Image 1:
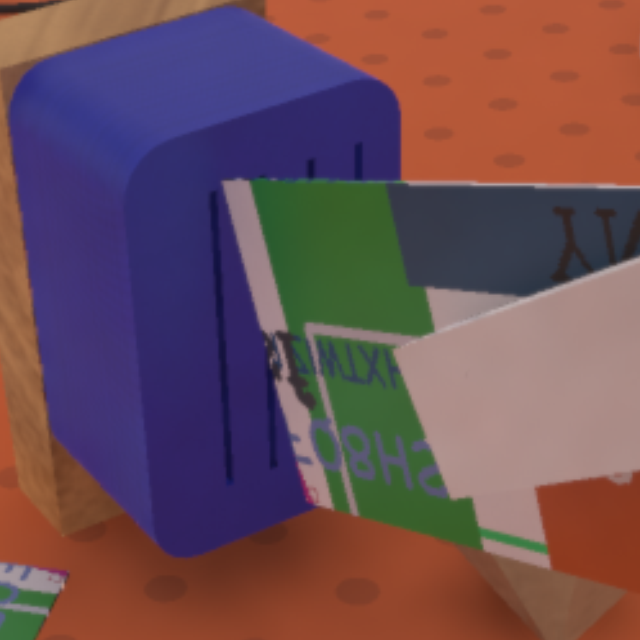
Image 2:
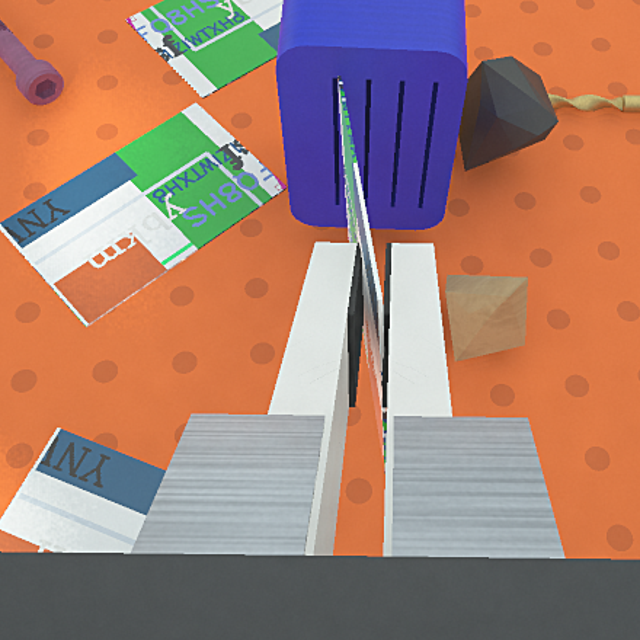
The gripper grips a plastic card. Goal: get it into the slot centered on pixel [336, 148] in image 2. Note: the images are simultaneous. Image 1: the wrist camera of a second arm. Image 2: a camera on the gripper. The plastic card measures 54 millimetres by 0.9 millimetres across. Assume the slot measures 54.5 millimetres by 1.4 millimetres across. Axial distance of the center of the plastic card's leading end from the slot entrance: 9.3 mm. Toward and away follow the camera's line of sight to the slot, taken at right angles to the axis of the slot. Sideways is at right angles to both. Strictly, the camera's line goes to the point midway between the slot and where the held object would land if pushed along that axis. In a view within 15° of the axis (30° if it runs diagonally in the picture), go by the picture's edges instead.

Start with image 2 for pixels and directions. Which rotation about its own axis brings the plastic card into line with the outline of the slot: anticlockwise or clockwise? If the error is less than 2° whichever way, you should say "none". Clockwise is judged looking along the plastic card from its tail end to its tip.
Clockwise

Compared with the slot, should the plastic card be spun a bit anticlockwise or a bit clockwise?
clockwise

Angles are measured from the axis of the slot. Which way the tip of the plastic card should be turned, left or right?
It should be turned to the right.

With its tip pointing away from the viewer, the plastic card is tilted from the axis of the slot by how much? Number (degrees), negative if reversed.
18

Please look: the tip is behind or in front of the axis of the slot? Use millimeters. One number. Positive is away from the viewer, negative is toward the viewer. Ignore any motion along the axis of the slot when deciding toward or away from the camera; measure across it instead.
-3.8
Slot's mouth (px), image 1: [222, 347]
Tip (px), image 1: [267, 346]
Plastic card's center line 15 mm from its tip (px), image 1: [328, 355]
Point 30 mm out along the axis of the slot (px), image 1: [326, 432]
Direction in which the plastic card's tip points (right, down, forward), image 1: [-0.51, -0.20, 0.83]
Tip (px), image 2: [345, 165]
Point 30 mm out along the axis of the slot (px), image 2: [331, 234]
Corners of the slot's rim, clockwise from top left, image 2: [332, 80], [337, 80], [339, 203], [335, 203]
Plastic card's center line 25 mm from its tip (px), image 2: [354, 219]
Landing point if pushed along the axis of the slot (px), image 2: [346, 139]
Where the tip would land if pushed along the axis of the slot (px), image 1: [236, 321]
